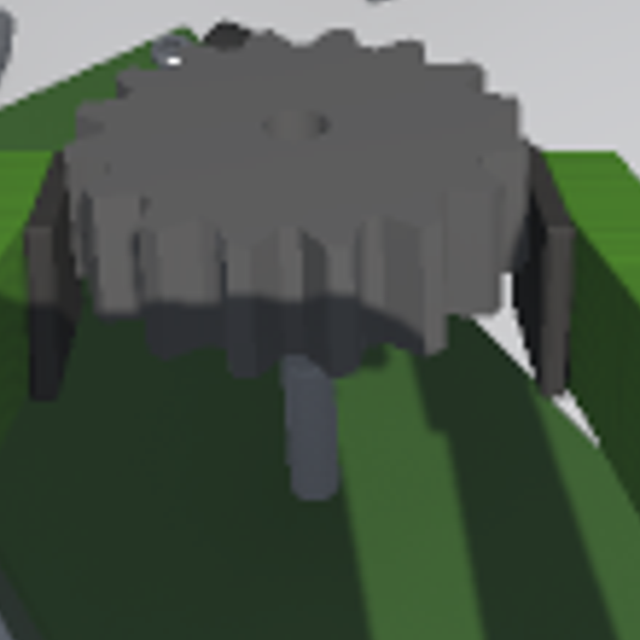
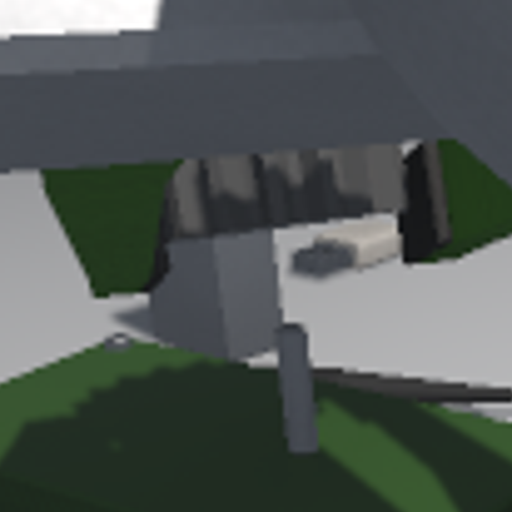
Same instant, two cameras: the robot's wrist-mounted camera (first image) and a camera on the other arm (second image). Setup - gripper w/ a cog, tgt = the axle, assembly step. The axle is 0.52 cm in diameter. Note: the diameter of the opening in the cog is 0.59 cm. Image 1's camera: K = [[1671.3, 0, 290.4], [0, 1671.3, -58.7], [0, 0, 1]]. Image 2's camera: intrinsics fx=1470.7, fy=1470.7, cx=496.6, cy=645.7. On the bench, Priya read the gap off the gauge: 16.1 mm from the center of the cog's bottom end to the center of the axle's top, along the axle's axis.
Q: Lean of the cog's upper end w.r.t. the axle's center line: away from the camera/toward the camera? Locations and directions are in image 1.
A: away
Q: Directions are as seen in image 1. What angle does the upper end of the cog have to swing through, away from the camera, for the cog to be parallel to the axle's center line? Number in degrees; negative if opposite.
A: -16
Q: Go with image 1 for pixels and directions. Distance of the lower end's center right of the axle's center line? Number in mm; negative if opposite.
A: 0.0
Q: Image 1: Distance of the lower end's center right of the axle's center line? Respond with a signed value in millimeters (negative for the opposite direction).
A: 0.0
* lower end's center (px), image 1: [300, 243]
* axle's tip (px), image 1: [307, 353]
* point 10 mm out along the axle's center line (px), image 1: [303, 284]
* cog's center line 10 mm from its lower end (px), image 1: [296, 147]
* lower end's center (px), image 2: [279, 227]
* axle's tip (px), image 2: [290, 327]
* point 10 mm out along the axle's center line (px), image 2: [283, 265]
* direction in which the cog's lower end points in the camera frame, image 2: [0.13, 0.95, 0.28]
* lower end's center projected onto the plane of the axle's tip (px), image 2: [290, 327]
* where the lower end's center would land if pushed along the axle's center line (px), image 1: [307, 355]
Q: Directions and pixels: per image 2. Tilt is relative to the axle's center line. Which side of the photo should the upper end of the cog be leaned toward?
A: The right.
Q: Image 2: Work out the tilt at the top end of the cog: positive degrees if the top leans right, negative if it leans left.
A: -3°
